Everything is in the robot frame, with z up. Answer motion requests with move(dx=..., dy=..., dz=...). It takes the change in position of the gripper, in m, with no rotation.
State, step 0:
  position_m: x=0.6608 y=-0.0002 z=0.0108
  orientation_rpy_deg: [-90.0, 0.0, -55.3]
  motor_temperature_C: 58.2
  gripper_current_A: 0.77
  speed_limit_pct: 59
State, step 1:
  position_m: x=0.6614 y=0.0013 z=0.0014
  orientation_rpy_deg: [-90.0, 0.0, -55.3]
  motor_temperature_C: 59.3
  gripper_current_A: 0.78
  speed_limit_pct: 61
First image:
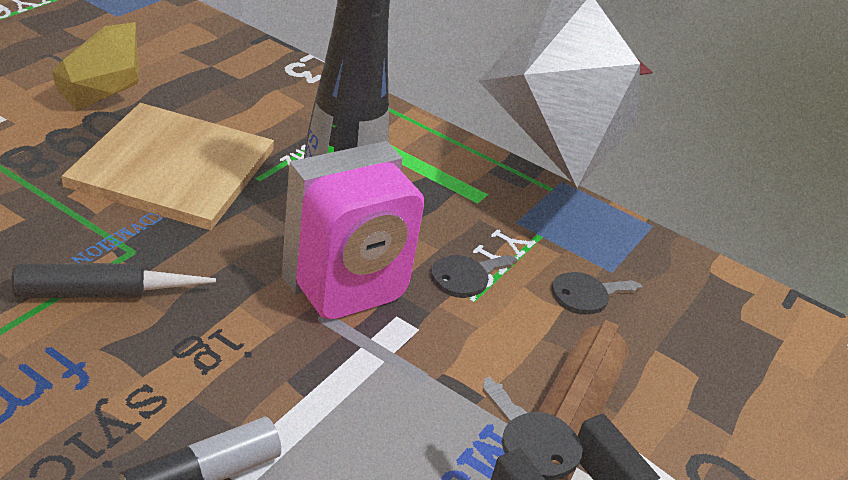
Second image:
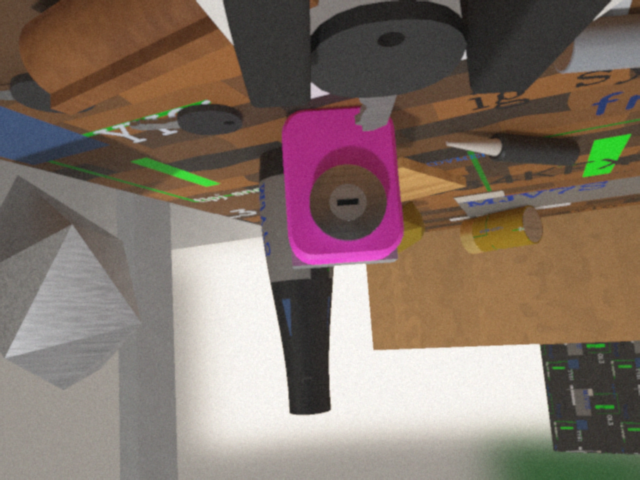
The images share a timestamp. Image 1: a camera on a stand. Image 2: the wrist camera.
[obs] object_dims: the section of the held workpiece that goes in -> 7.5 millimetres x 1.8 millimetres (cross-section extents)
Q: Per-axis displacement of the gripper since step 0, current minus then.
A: x=0.0006 y=0.0015 z=-0.0094
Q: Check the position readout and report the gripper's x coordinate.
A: 0.6614
